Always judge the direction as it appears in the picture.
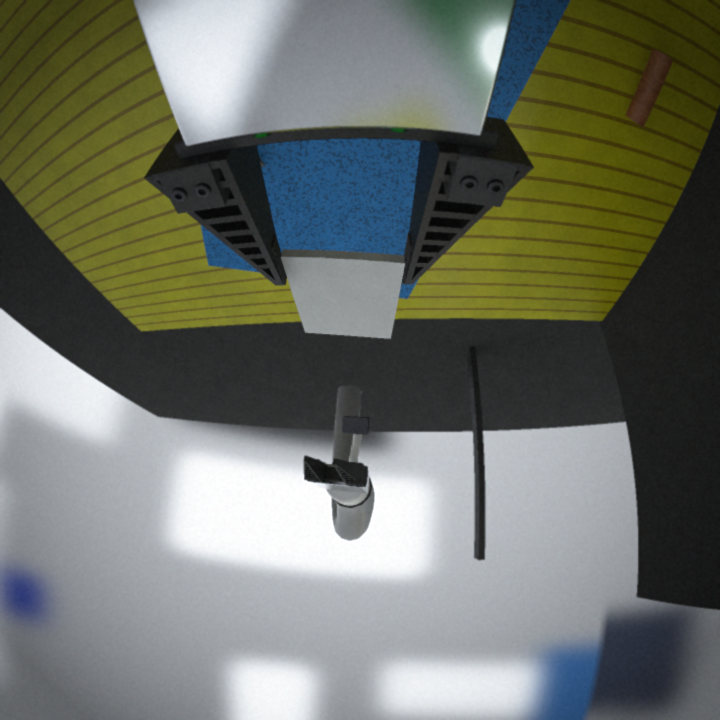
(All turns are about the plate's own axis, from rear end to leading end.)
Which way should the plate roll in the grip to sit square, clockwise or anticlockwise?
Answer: Anticlockwise

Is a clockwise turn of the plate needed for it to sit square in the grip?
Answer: No
